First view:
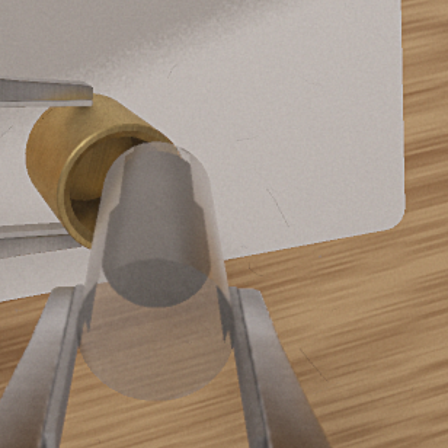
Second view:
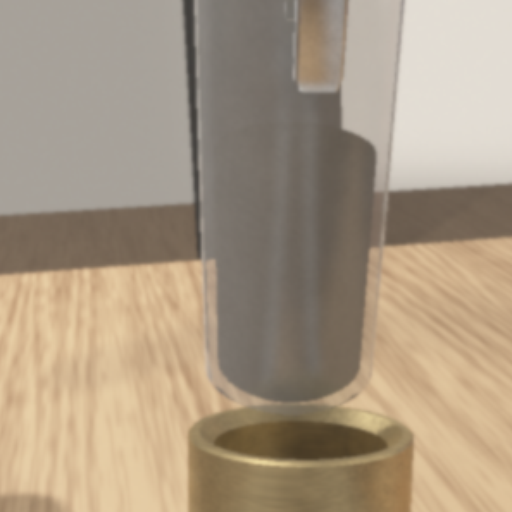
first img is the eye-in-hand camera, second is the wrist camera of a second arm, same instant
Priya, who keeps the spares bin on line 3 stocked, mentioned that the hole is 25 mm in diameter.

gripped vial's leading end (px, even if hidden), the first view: (157, 192)
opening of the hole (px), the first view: (123, 190)
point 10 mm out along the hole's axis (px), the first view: (139, 205)
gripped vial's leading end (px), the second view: (288, 369)
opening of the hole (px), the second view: (301, 429)
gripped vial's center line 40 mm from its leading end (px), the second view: (296, 104)
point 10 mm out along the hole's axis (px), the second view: (302, 361)
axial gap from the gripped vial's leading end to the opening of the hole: 7.7 mm
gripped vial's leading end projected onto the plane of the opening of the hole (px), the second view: (288, 420)
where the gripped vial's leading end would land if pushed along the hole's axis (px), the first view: (144, 181)
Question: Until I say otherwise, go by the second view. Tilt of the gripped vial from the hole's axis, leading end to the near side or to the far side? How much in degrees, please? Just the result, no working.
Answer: far side, 22.5 deg
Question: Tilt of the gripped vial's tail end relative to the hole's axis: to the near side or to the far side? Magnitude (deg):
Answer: near side, 22.5 deg
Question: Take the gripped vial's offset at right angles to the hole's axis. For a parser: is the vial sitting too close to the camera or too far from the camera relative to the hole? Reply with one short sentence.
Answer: It is too far from the camera.
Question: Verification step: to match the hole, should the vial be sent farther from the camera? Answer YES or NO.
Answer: NO
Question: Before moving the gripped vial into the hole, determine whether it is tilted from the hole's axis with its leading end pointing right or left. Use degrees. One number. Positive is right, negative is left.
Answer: -0.8
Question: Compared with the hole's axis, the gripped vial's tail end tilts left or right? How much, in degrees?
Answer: right, 0.8 deg
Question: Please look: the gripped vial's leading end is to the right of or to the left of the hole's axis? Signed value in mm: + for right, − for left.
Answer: -1.9
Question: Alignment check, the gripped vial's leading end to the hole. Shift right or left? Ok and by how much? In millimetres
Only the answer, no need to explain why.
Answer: right, 1.9 mm
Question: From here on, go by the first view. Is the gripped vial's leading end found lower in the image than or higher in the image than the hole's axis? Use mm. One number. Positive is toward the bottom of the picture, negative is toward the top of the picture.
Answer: -1.6
